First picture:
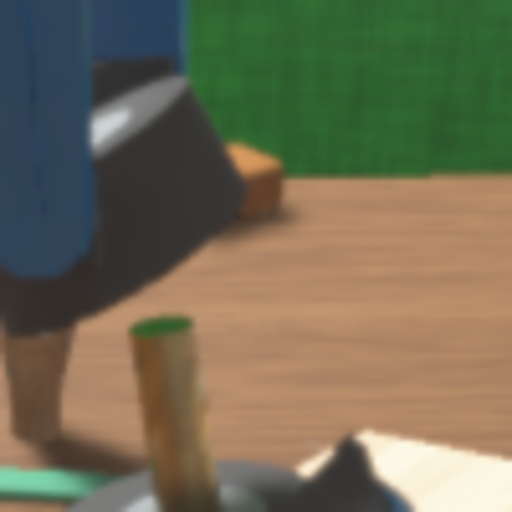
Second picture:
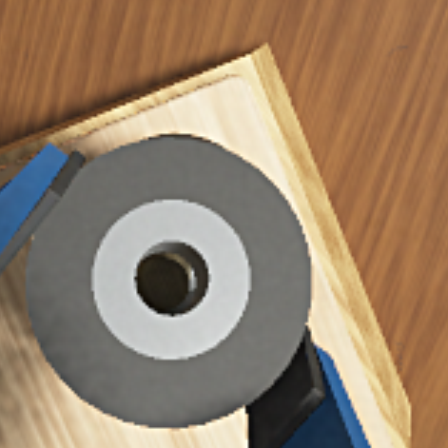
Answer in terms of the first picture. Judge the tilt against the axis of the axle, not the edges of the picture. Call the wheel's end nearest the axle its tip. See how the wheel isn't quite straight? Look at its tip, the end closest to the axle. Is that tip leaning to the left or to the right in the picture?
Right

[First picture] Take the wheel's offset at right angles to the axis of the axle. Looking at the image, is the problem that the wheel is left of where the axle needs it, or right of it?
It's left of it.

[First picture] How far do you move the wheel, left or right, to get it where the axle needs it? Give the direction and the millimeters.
3 mm right
